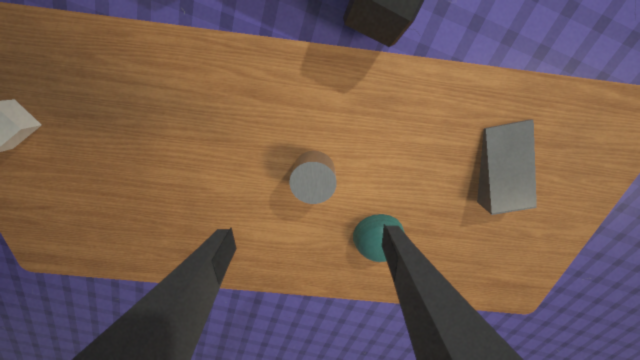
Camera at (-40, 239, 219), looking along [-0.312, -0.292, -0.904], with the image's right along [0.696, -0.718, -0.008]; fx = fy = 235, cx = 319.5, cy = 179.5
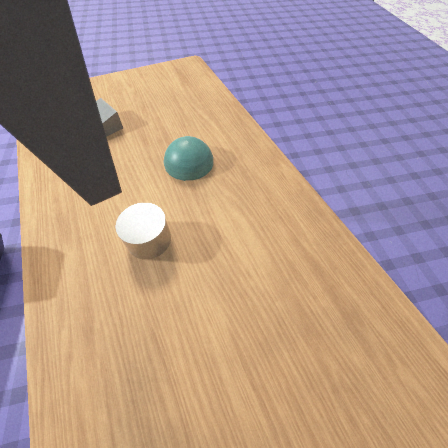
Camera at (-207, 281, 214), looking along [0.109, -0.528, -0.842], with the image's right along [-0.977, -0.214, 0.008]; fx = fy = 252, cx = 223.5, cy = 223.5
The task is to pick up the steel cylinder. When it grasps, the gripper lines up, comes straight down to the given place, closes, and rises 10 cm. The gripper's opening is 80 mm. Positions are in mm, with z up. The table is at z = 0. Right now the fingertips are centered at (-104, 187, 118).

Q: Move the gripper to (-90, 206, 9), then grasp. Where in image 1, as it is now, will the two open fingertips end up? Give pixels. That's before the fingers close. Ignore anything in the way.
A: (266, 141) and (352, 138)

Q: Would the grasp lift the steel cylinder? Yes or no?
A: No

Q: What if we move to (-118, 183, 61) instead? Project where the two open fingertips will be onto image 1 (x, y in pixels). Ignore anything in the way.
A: (253, 204) and (354, 202)

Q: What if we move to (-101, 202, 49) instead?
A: (251, 169) and (352, 166)
